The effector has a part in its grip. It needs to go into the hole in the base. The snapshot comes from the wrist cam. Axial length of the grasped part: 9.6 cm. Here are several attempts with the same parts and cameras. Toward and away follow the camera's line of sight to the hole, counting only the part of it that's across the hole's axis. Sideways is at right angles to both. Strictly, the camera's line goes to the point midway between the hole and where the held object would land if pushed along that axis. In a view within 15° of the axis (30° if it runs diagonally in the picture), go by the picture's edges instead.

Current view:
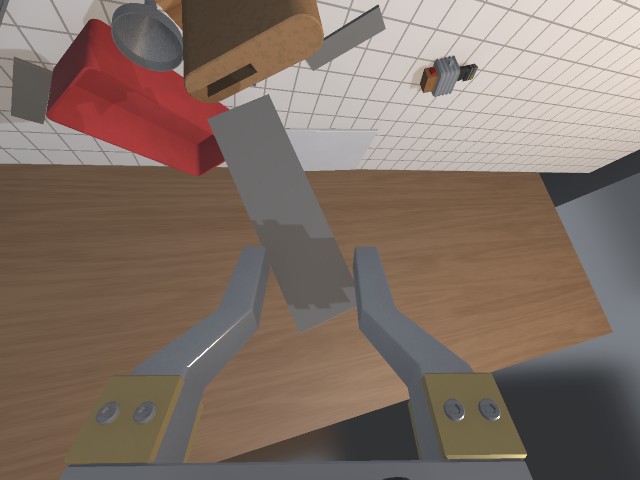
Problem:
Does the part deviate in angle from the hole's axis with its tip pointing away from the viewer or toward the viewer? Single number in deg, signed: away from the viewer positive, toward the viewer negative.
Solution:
-8.0
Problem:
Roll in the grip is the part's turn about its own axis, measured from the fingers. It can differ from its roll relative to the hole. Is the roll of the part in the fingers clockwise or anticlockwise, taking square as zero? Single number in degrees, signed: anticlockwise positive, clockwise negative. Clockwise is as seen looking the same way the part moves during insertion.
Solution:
-0.8
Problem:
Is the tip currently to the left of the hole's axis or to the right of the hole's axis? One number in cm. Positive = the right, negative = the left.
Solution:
+0.38
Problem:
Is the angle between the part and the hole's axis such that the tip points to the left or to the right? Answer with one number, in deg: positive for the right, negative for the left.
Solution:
-16.8
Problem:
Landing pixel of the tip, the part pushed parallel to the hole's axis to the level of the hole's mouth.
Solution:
(235, 65)

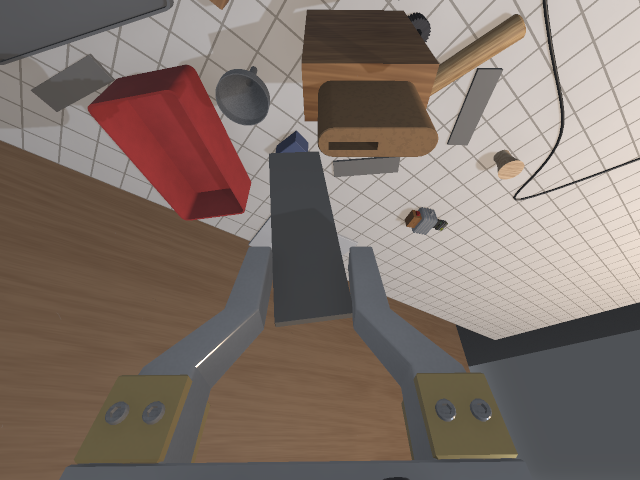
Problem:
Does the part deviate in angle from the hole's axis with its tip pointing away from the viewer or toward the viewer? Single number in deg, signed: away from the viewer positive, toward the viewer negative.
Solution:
-0.4
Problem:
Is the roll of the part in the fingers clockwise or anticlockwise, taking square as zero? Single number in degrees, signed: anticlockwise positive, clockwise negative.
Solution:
-2.6
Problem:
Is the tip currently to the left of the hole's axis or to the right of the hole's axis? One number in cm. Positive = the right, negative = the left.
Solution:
-3.43
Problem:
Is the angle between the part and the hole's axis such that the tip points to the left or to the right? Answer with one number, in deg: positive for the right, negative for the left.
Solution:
-7.6
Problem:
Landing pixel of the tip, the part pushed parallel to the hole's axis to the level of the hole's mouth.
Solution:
(295, 143)

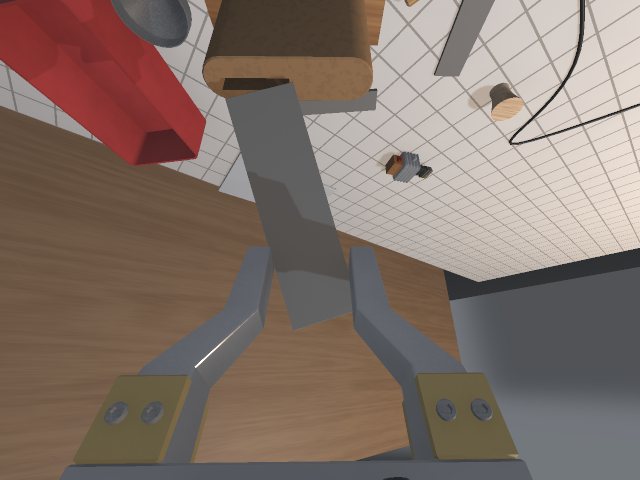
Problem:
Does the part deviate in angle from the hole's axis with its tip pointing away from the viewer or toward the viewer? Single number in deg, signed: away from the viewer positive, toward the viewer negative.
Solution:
-19.1
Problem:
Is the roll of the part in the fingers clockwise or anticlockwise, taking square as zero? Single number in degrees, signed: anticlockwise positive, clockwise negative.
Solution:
-3.8
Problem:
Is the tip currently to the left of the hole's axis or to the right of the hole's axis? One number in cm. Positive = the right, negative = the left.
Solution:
+0.24
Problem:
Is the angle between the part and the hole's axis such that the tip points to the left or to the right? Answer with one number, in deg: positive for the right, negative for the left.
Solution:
-23.8
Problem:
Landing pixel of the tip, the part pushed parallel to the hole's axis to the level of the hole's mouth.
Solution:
(262, 79)
